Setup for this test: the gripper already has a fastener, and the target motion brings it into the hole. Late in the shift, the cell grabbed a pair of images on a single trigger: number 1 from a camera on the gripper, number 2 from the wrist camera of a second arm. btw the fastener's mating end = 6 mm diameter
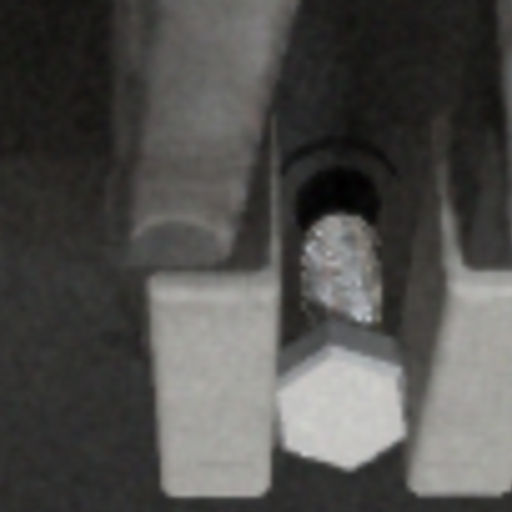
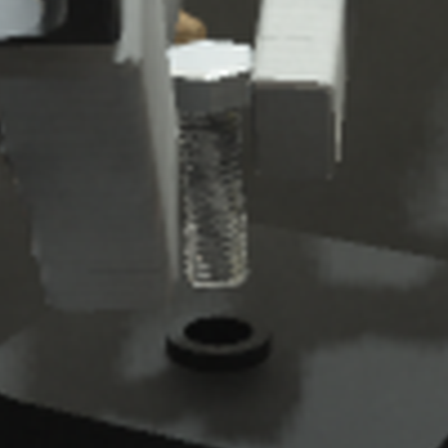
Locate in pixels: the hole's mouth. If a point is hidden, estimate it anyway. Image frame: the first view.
(337, 205)
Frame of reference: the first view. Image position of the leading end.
(341, 245)
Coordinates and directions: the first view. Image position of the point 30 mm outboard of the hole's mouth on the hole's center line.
(362, 424)
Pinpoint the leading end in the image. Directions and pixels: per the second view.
(218, 278)
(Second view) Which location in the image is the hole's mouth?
(218, 331)
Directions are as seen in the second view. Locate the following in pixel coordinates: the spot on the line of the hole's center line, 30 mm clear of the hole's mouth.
(220, 37)
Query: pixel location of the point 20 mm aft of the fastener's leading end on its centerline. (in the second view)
(207, 81)
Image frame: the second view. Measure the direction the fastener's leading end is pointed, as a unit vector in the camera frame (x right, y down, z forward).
[0.03, 0.91, 0.42]
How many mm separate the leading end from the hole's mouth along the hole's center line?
5.8 mm
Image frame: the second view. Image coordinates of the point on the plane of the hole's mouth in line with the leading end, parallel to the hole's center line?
(217, 332)
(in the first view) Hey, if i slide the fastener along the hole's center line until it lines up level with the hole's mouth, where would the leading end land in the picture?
(336, 209)
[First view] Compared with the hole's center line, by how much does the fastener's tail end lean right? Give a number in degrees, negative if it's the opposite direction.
-3
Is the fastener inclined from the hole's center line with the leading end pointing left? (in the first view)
No
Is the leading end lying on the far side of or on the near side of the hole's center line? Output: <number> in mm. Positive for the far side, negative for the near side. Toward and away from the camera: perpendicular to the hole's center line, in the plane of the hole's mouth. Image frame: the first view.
0.3
